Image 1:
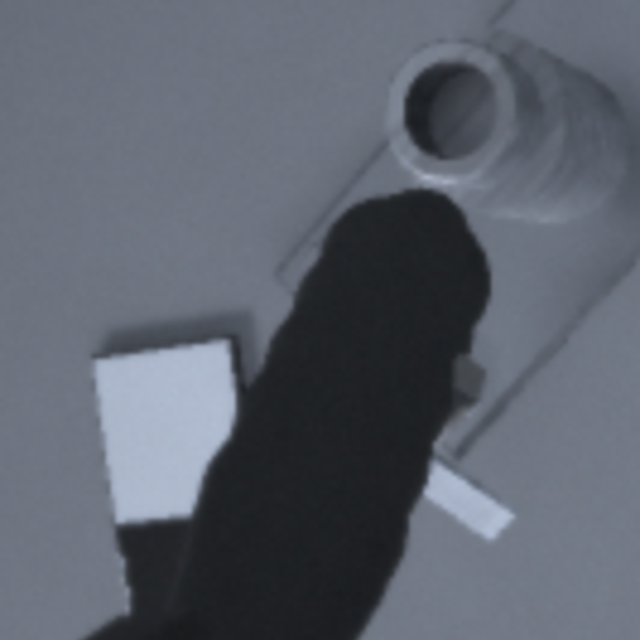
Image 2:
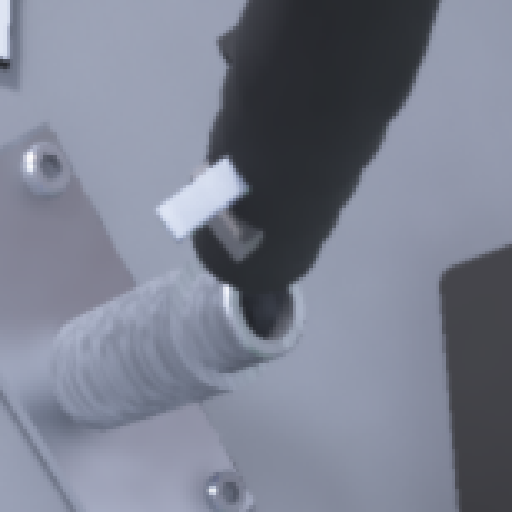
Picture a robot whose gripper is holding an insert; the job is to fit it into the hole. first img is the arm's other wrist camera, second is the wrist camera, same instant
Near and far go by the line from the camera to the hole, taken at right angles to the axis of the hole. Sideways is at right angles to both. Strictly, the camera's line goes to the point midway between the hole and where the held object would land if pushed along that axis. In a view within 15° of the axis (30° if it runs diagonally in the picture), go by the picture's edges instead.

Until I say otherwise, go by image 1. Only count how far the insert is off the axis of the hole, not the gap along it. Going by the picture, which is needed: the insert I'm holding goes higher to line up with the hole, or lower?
higher
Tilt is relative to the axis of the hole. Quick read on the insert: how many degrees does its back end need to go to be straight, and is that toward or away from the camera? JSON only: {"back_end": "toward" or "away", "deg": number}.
{"back_end": "away", "deg": 10.4}
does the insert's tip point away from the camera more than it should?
yes
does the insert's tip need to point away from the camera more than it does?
no
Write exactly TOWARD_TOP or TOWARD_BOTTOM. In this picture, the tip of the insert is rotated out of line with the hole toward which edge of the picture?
TOWARD_TOP
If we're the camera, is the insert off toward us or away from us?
toward us
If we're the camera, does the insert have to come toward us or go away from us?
away from us
